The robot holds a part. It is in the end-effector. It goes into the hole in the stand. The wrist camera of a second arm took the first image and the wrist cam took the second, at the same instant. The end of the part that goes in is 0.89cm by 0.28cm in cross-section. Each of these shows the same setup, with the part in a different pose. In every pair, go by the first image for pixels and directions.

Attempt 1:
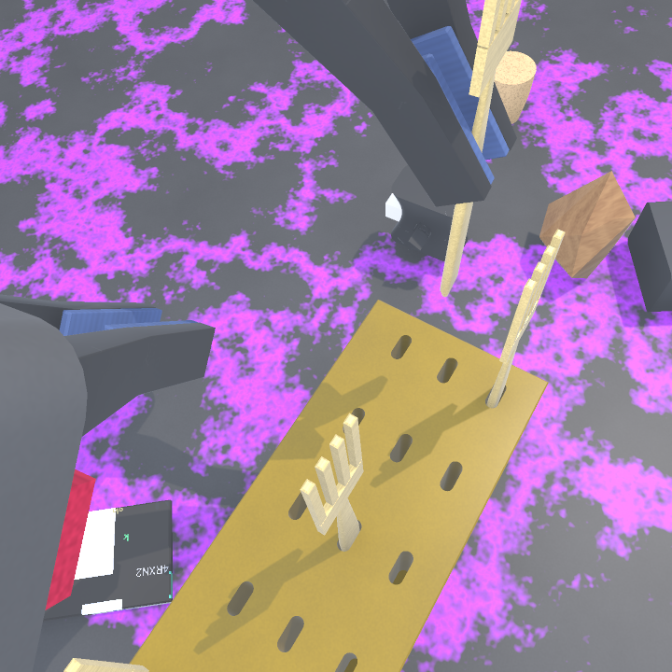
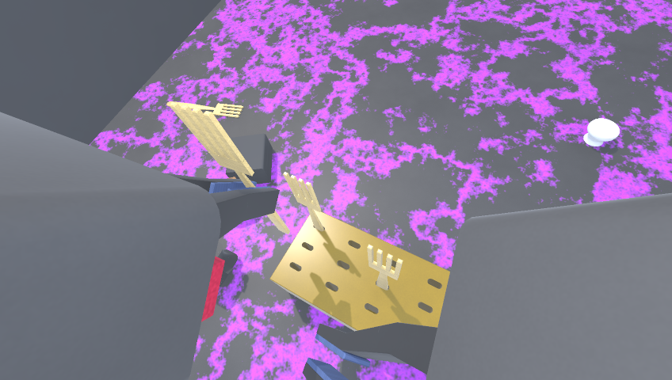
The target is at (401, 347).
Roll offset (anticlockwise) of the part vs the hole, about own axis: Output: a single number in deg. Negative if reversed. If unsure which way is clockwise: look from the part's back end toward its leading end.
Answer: 5
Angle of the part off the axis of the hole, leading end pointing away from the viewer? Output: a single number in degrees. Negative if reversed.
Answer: -2
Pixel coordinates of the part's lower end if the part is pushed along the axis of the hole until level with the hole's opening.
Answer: (437, 354)

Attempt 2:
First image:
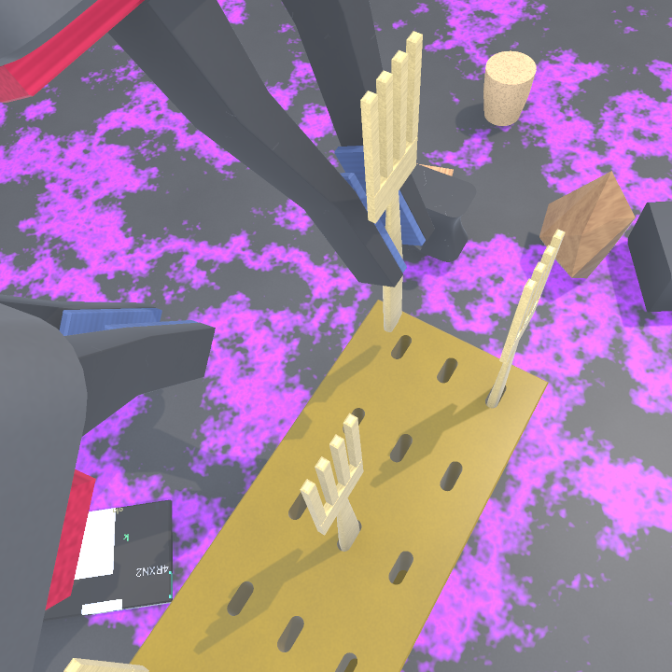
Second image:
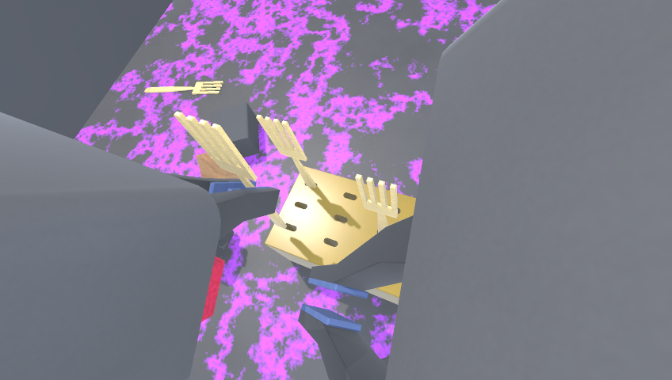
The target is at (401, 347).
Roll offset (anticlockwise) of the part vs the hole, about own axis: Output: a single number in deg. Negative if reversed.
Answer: -1
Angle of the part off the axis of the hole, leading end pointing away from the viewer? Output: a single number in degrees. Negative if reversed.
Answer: 5
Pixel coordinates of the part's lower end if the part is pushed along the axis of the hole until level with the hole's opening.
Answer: (392, 342)

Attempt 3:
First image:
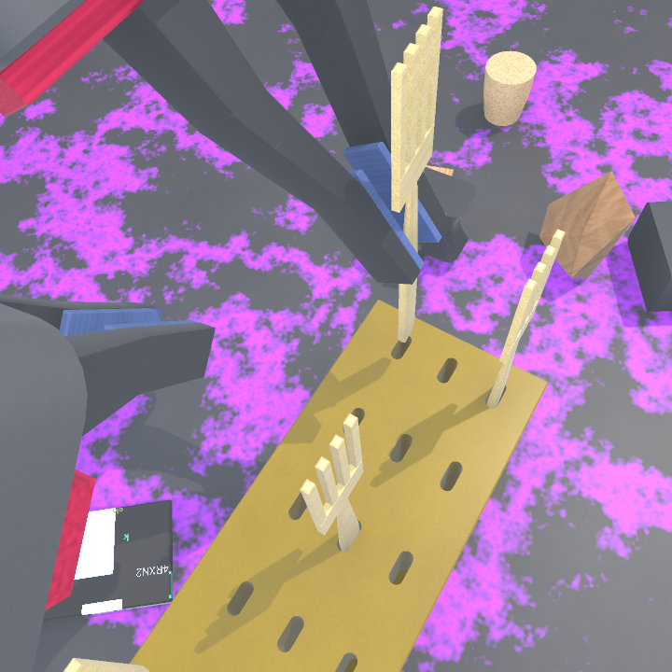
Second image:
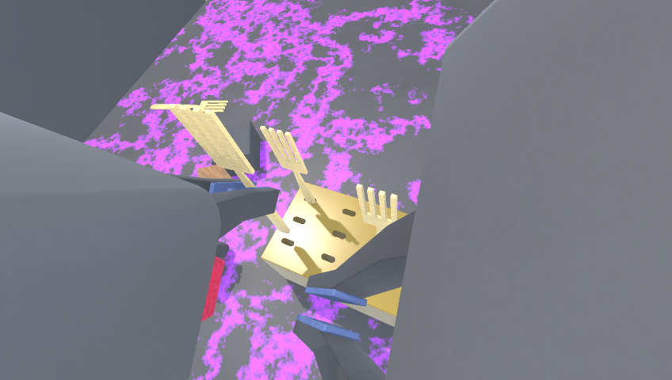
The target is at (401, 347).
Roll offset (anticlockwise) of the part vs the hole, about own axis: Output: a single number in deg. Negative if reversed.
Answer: 5
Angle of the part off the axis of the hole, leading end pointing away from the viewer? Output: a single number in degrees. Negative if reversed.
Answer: 1
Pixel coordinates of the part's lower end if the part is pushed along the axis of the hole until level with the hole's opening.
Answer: (405, 355)
